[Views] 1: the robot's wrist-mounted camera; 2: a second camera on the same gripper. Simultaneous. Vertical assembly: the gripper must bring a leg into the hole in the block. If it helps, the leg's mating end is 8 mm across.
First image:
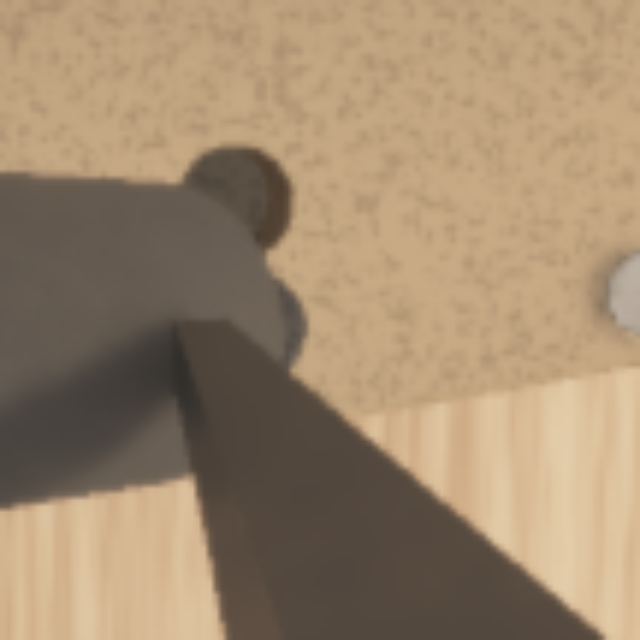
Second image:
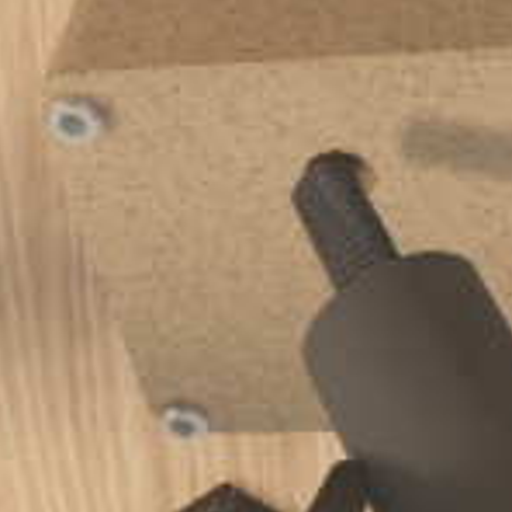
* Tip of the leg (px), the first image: [258, 328]
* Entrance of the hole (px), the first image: [234, 204]
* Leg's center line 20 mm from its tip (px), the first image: [137, 334]
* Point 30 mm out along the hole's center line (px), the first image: [276, 215]
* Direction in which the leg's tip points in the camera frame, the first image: [0.53, -0.10, 0.84]
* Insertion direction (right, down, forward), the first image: [0.06, -0.16, 0.98]
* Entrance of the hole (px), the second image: [339, 177]
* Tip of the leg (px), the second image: [322, 185]
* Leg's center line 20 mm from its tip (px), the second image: [395, 325]
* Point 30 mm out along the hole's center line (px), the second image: [307, 386]
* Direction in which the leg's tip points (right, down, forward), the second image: [-0.41, -0.59, 0.70]
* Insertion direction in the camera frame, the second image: [0.08, -0.59, 0.81]
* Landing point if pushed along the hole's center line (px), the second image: [332, 123]
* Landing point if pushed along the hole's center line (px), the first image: [246, 318]

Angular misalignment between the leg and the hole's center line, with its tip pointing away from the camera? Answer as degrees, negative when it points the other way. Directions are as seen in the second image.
0

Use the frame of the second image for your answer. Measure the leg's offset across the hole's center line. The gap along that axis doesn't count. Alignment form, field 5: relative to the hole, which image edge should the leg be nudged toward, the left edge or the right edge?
Right edge

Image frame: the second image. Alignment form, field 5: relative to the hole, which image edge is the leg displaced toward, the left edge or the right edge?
Left edge

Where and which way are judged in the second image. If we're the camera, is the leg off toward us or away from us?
toward us

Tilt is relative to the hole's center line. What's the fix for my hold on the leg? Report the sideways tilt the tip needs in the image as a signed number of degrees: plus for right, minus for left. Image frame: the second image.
29°

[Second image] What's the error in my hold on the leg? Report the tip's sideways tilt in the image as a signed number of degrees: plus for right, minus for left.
-29°

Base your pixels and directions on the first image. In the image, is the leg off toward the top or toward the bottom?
Bottom
